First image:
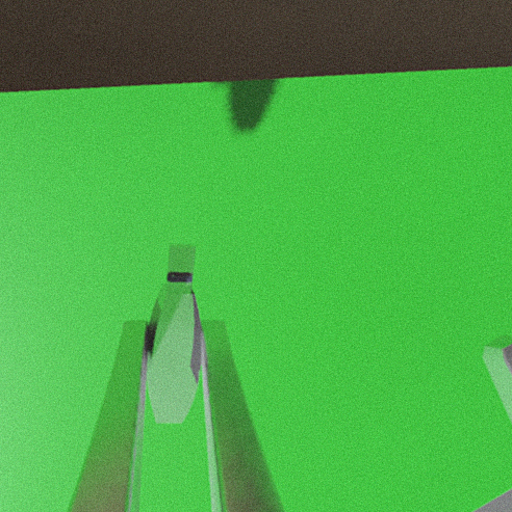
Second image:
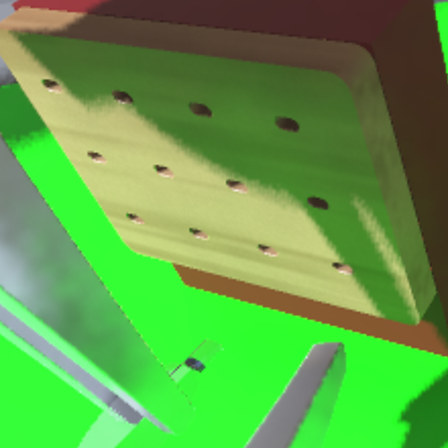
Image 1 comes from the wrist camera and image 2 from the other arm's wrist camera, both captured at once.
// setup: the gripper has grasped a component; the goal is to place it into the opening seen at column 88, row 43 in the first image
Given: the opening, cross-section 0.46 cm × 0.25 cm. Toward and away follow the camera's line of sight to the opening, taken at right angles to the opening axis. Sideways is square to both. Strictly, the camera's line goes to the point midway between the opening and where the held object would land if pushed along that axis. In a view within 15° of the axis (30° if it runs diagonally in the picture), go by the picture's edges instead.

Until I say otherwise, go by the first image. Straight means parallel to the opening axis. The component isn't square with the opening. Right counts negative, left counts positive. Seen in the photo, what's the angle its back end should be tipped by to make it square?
-5°
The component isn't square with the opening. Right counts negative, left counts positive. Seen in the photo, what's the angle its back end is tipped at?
5°
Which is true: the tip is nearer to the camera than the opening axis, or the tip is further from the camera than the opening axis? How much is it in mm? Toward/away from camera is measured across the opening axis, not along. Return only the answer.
Nearer, 6 mm
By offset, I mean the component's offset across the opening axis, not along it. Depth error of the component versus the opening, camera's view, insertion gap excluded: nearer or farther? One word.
nearer
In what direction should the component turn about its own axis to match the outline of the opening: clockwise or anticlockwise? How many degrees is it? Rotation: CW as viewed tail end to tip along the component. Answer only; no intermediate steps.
Clockwise, 4°
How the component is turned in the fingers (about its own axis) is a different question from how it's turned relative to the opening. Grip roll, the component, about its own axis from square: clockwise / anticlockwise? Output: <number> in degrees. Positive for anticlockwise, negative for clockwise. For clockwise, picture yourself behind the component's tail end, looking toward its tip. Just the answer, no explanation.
-9
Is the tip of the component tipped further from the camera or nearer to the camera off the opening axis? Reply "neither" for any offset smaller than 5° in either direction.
neither
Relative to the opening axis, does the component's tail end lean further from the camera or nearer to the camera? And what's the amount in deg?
Nearer, 4°
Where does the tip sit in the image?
(182, 245)
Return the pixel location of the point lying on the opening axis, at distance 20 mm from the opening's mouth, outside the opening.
(96, 179)
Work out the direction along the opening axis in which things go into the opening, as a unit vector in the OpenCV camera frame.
[-0.03, -0.92, -0.38]
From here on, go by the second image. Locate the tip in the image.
(214, 343)
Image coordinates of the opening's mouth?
(267, 250)
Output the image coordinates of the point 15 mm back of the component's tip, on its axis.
(152, 407)
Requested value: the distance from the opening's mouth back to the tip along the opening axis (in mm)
29 mm
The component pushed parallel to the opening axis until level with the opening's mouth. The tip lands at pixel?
(301, 233)
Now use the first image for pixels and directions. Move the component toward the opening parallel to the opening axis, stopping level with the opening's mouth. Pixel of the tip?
(182, 43)
